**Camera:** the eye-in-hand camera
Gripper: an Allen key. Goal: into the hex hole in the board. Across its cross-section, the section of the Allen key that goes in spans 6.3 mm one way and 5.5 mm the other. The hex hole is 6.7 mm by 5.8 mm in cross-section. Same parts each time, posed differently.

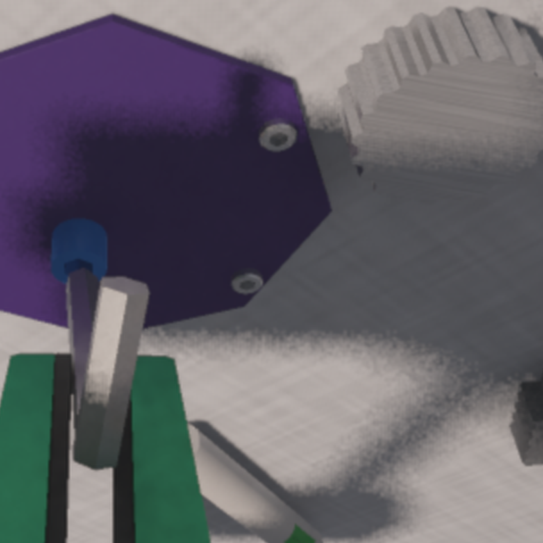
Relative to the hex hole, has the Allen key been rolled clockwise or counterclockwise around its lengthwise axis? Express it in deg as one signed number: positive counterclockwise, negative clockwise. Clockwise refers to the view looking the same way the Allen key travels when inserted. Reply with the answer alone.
-9

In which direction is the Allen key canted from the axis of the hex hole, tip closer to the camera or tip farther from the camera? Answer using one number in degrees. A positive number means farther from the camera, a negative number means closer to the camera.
32

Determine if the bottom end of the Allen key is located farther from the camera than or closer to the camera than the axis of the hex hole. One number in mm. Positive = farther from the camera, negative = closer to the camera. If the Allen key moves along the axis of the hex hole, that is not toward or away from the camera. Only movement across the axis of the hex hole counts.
-7.6

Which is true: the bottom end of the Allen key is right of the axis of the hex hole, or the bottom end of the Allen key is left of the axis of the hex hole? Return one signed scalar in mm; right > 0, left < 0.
0.7
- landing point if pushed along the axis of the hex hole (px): [82, 244]
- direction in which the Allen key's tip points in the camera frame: [-0.01, -0.26, 0.97]
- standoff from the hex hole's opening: 9.6 mm

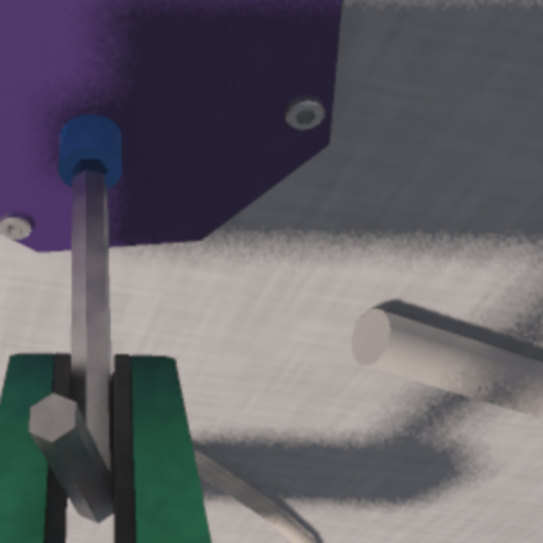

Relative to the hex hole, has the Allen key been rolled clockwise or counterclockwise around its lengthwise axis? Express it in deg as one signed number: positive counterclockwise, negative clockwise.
-16

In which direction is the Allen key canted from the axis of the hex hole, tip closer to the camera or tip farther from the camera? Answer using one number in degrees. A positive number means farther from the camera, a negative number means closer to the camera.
-1

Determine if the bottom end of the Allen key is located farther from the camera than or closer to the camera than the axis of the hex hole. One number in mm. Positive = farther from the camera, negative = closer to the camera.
0.1

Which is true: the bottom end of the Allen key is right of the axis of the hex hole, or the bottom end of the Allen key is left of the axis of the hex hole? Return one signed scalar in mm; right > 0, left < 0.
0.0
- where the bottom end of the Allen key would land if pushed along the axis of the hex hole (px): [89, 170]
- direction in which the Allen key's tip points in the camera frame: [0.02, -0.74, 0.67]
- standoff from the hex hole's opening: 2.5 mm

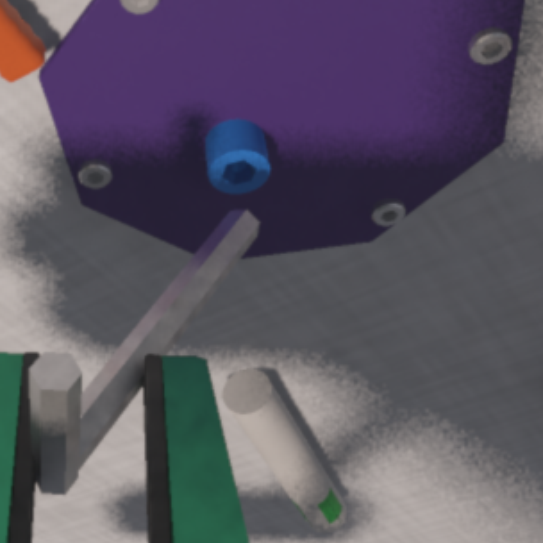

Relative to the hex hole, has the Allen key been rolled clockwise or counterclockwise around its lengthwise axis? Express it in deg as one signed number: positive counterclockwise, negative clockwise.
9

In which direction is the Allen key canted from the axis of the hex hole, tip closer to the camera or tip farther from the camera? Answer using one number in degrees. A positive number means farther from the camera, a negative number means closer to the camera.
13

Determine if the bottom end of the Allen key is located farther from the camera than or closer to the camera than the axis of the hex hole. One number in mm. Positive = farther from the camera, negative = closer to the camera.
-2.6

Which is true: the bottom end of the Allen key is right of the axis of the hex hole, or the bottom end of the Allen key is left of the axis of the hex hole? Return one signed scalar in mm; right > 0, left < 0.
-0.3
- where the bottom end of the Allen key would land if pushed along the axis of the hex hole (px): [236, 162]
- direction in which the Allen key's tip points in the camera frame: [0.57, -0.55, 0.61]
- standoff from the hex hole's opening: 14.8 mm

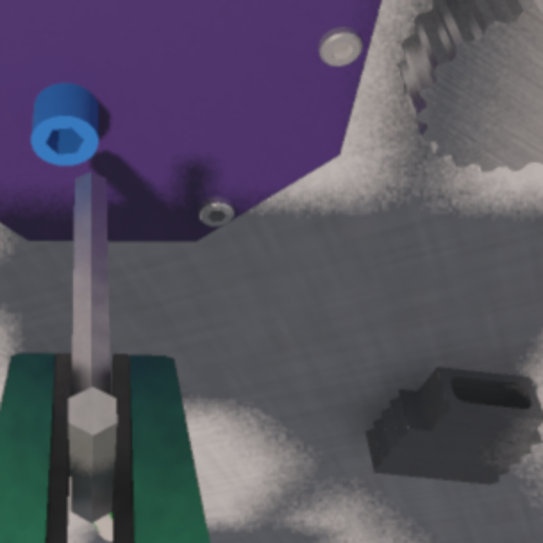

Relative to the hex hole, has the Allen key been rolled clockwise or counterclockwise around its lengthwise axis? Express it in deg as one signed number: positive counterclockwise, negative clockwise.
22

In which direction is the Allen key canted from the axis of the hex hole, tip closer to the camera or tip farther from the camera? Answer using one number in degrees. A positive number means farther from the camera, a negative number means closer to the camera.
0

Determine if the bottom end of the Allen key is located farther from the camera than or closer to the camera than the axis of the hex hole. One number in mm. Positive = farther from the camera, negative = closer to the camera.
9.4

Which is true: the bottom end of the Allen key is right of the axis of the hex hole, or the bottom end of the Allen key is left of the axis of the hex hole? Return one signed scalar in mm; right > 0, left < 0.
4.7
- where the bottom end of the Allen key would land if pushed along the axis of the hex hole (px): [90, 181]
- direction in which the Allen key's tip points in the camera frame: [0.02, -0.73, 0.69]
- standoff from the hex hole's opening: 0.5 mm

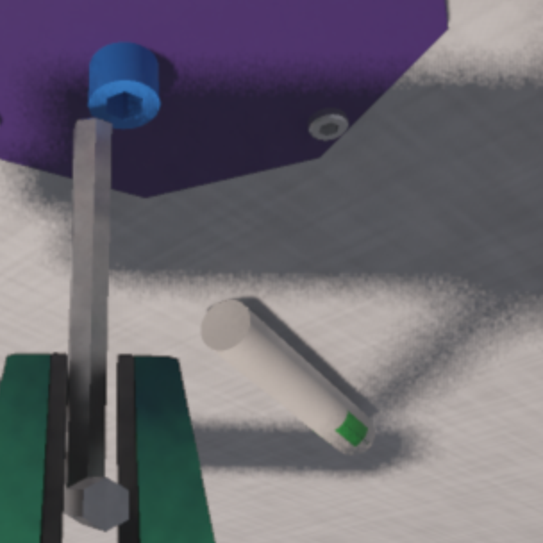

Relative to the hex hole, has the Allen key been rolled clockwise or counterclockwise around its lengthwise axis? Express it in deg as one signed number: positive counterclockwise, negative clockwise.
-8

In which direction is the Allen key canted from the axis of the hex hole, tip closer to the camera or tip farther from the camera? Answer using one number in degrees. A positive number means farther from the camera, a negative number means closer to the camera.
-19

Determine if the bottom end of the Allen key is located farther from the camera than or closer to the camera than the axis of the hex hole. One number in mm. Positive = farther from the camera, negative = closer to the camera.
1.4

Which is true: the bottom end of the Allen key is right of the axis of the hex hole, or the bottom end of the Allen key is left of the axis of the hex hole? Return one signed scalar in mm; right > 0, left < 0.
-5.0
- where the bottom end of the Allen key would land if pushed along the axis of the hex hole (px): [93, 111]
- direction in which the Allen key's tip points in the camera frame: [0.03, -0.95, 0.30]
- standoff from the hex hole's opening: 2.6 mm

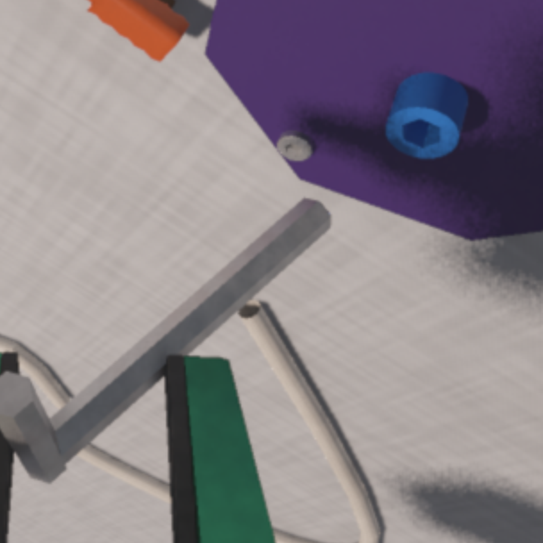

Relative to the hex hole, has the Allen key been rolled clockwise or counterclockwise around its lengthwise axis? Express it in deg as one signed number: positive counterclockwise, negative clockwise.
-12

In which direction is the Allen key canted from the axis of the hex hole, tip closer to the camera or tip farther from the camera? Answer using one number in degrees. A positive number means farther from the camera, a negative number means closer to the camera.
-7

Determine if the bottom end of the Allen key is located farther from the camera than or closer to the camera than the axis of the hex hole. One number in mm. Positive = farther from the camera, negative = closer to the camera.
3.0

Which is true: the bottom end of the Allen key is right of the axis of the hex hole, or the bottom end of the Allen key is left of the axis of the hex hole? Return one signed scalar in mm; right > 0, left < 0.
-11.2
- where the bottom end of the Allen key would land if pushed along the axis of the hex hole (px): [349, 127]
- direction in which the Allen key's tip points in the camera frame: [0.76, -0.60, 0.27]
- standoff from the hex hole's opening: 19.4 mm

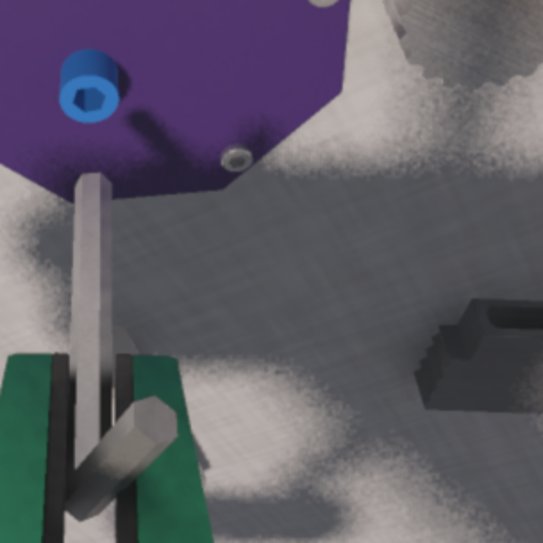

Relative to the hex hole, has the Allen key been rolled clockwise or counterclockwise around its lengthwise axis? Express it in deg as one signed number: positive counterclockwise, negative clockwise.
-7

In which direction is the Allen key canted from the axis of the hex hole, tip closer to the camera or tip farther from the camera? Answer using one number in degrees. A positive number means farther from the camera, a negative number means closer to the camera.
-2

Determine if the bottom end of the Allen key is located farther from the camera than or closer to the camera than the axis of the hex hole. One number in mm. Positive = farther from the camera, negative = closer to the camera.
1.8

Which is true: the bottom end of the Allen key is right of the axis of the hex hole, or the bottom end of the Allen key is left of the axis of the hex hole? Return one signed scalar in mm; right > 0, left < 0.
0.9
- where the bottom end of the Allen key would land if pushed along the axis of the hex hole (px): [93, 106]
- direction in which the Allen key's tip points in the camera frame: [0.03, -0.73, 0.68]
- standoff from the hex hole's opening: 21.6 mm

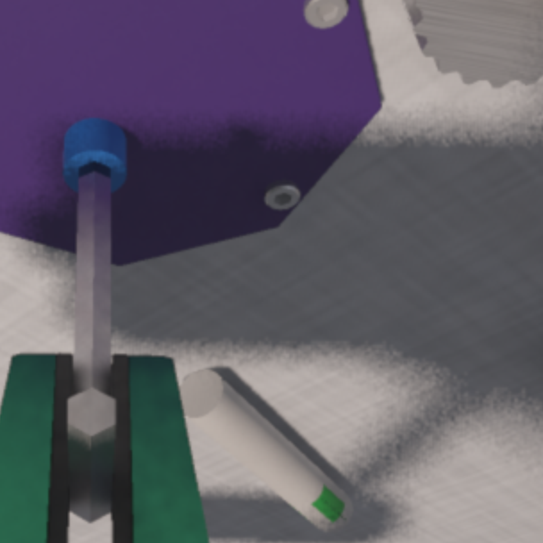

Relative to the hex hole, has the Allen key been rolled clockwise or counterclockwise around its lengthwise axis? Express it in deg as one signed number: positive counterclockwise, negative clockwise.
0

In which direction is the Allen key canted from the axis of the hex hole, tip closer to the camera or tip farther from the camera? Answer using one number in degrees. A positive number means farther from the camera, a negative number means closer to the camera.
0

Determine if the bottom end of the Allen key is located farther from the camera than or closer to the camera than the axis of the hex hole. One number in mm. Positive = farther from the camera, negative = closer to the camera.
0.0

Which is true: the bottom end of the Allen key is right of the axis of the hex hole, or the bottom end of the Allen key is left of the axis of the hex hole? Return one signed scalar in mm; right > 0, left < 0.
0.0
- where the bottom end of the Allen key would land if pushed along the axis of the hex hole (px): [94, 173]
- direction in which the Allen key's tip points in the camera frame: [0.03, -0.73, 0.68]
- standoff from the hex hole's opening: 2.3 mm
